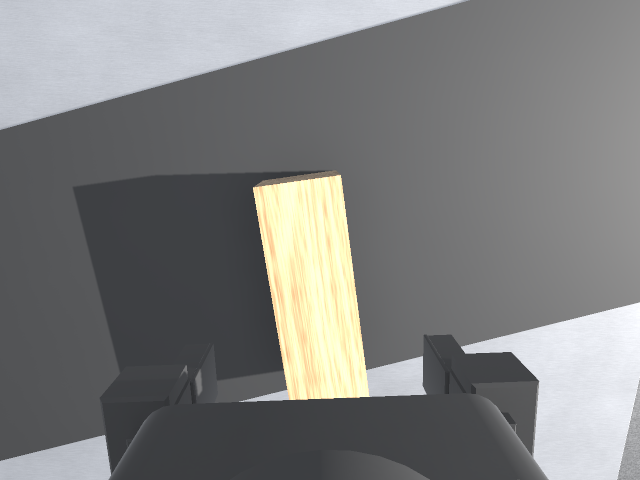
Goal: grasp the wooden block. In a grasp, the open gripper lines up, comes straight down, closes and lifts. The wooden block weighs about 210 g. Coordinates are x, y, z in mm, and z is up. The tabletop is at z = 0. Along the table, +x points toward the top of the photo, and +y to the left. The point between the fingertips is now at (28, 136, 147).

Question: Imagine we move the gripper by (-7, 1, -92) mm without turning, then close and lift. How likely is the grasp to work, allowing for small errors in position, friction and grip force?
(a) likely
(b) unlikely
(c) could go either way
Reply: b

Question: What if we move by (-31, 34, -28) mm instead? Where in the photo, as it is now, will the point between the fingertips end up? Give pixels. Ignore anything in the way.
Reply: (243, 397)

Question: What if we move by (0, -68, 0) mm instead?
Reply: (498, 362)

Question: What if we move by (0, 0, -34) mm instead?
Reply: (318, 328)

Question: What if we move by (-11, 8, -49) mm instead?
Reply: (300, 336)
